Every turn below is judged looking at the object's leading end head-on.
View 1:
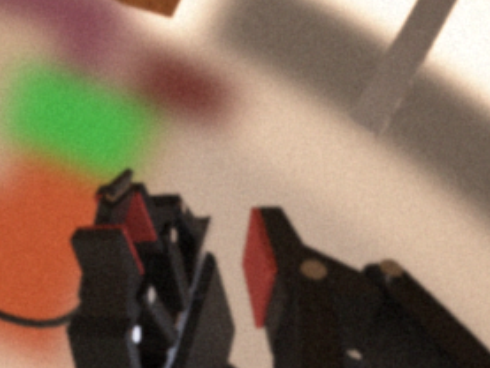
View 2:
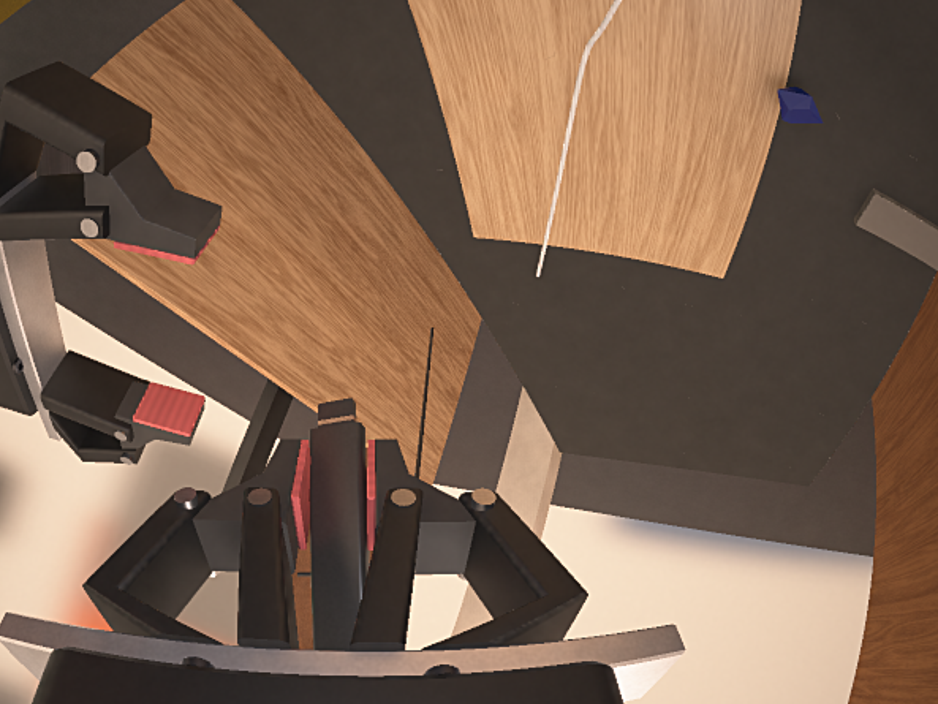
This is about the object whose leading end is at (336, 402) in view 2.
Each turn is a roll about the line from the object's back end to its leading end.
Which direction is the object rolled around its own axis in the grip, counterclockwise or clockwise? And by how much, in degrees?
Clockwise, 17 degrees
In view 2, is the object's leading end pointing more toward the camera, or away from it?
Away
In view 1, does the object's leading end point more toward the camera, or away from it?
Toward
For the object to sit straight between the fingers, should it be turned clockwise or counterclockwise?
Counterclockwise
